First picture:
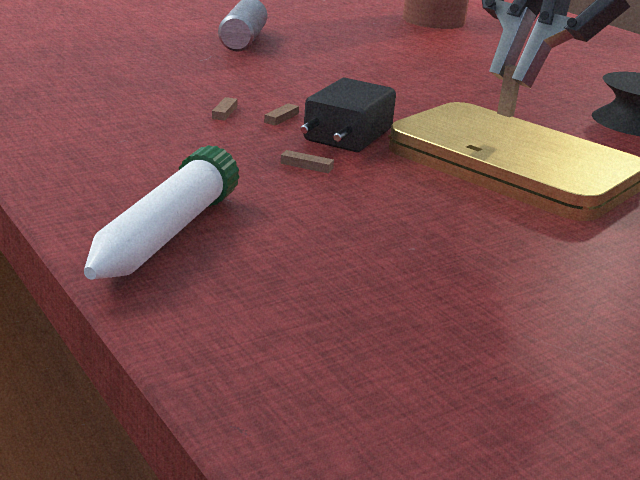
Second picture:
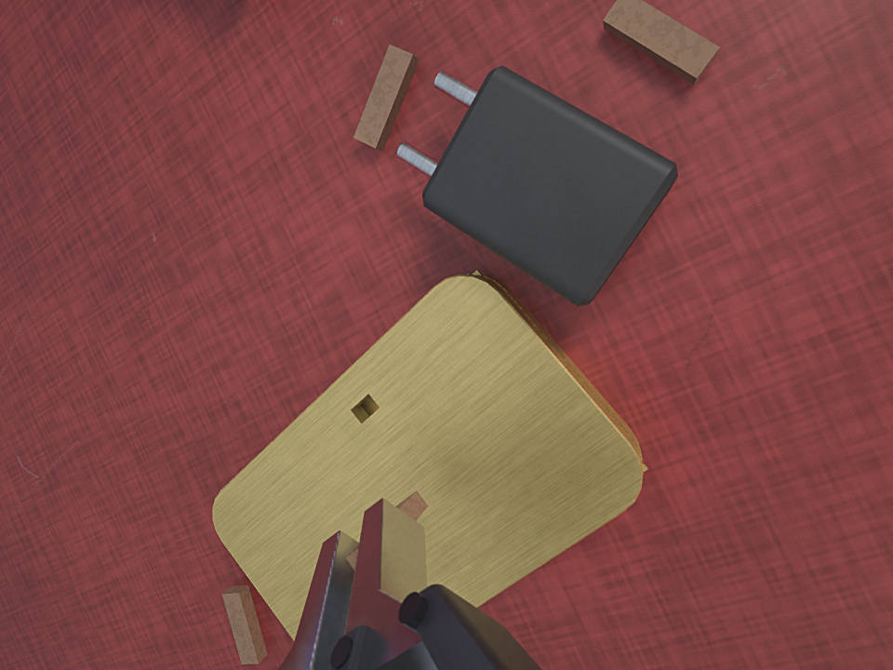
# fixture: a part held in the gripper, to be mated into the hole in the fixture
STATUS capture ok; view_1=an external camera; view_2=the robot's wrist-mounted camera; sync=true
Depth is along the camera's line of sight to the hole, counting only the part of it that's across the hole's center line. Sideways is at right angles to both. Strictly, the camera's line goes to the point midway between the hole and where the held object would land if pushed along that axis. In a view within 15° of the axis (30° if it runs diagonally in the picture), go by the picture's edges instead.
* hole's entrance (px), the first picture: (474, 148)
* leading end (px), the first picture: (505, 114)
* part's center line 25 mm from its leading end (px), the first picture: (513, 68)
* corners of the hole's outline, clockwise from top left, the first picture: (465, 146), (470, 144), (483, 149), (477, 151)
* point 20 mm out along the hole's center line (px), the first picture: (480, 110)
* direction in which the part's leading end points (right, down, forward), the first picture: [-0.08, 0.88, 0.46]
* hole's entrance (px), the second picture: (365, 408)
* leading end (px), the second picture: (411, 506)
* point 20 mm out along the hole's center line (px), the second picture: (327, 429)
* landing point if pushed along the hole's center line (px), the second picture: (428, 487)
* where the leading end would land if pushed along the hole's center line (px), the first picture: (501, 136)
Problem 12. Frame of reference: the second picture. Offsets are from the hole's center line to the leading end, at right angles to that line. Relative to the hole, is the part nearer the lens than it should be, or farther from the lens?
Nearer
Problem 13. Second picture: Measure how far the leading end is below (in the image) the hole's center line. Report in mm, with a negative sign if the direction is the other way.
+28
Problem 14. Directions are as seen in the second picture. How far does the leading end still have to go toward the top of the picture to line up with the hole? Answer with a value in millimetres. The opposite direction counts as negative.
+28
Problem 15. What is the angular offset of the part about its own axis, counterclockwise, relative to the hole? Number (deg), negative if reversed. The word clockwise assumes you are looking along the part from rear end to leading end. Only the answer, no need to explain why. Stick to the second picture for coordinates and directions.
-2
